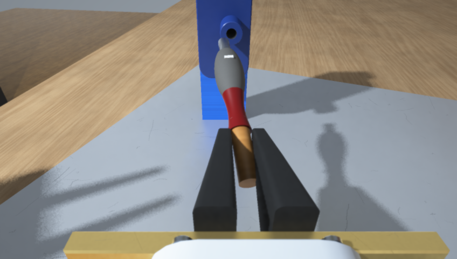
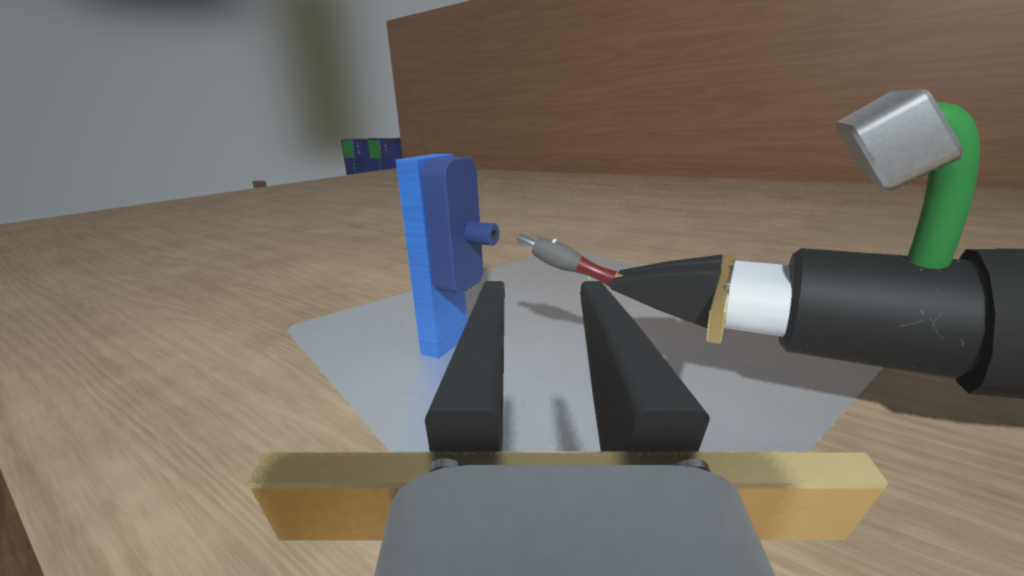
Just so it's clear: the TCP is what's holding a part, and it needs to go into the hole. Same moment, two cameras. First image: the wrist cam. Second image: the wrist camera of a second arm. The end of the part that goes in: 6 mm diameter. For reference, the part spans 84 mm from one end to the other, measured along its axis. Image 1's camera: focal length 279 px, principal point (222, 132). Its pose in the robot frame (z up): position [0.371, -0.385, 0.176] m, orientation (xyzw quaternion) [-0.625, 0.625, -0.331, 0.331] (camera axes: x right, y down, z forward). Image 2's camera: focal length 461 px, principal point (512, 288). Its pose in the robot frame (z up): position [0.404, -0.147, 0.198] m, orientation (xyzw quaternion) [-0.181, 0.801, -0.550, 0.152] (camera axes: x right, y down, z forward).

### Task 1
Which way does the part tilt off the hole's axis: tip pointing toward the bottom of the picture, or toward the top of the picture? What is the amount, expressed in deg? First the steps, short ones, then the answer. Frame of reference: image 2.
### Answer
Tip at (517, 237)
50 mm back along its center line: (595, 271)
If it were straight, that would be at (599, 244)
The difference has a component of 28.0 px toward the bottom of the picture
At about 1.79 px/mm, that's 28.0 / 1.79 = 15.6 mm
Its back end leans asin(15.6 / 50) = 18° that way, so its tip points toward the top of the picture
Answer: up, 18°

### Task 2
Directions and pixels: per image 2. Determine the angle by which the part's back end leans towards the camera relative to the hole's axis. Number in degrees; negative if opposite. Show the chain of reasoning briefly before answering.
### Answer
If it were straight, the part would be seen about 64° from end-on
It's seen about 77° from end-on
Its back end leans 77 - 64 = 13° further from the camera, so its tip points nearer to the camera
Answer: -13

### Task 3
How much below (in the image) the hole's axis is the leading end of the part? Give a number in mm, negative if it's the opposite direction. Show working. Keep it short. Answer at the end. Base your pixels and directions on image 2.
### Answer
Tip at (517, 237), hole at (494, 234)
Gap along the axis ≈ 18.7 mm
Pushed straight in, it lands at (490, 235)
Its miss has a component of 1.2 px toward the bottom of the picture
Scale that way ≈ 1.63 px/mm
Offset = 1.2 / 1.63 = 0.7 mm
Answer: 0.7

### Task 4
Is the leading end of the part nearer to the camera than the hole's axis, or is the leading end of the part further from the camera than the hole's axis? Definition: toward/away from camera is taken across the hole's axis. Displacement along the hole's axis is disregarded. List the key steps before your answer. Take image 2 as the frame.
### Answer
Image 2: tip at (517, 237), hole at (494, 234)
Image 1: tip at (223, 41), hole at (231, 33)
Let g be the gap along the axis, d the offset away from image 2's camera, and s the offset downward in image 2
s ≈ 0.7 mm
In image 2 it looks 14.0 mm out along the axis: 0.87 g + 0.49 d = 14.0
In image 1 it looks -4.8 mm across the axis (right is positive): 0.92 d - 0.38 s = -4.8
Solving: g = 18.9 mm, d = -4.9 mm
Answer: nearer
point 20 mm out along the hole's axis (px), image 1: (232, 43)
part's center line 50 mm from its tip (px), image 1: (236, 112)
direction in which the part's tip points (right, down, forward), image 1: [-0.11, -0.82, 0.57]
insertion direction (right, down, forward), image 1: [0.00, -0.56, 0.83]
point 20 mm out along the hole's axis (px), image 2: (523, 237)
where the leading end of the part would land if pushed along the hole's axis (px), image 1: (223, 32)

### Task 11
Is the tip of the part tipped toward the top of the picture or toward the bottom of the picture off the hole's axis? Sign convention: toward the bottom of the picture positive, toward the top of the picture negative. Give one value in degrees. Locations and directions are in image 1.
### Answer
-21
